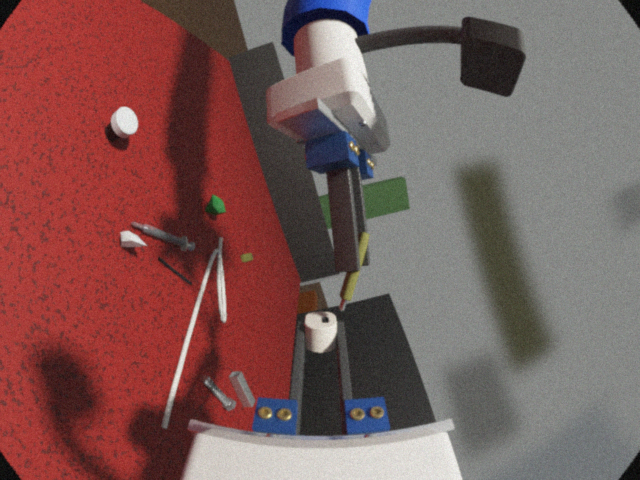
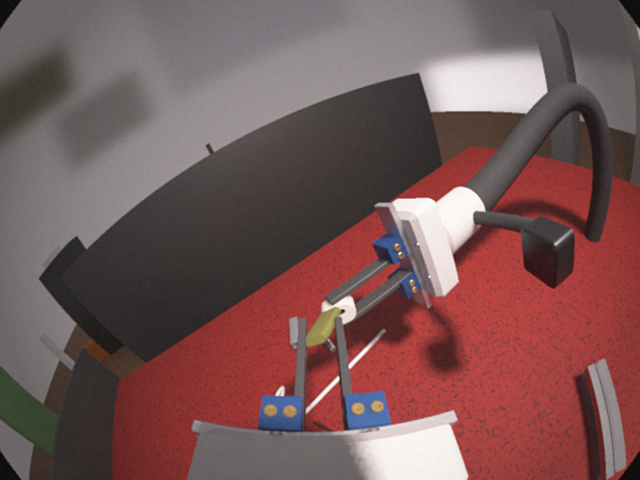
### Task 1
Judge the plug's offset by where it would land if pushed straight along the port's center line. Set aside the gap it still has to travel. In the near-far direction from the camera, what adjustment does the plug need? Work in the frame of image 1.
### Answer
Move it nearer the camera.

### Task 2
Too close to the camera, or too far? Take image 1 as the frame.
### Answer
Too far.

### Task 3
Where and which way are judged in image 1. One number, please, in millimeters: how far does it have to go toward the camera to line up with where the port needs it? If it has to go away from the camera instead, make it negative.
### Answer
+1.3 mm

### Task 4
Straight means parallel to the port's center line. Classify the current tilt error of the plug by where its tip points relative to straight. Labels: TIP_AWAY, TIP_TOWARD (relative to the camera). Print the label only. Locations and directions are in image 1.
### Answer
TIP_TOWARD

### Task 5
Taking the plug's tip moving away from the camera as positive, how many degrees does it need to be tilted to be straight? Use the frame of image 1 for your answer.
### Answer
10°

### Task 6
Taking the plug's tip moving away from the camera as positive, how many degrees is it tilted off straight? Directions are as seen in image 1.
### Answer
-10°

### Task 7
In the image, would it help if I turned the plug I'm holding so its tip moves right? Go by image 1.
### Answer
Yes

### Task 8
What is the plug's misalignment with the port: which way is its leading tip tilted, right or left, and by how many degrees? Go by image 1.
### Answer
Left, 17 degrees

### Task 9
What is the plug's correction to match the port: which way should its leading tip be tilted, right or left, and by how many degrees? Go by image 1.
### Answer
Right, 17 degrees

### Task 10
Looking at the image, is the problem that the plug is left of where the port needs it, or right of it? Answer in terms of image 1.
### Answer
It's right of it.

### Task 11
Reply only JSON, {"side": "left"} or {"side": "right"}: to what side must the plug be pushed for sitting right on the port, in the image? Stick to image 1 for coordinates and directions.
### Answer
{"side": "left"}

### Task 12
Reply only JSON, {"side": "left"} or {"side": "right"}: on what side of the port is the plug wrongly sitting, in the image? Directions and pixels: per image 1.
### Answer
{"side": "right"}
